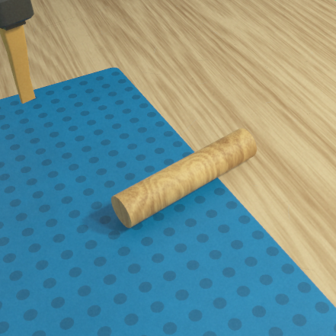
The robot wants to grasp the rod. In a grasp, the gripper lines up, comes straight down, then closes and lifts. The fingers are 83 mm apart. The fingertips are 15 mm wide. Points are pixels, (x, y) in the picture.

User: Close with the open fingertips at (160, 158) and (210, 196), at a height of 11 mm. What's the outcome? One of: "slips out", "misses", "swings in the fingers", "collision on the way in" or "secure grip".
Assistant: secure grip
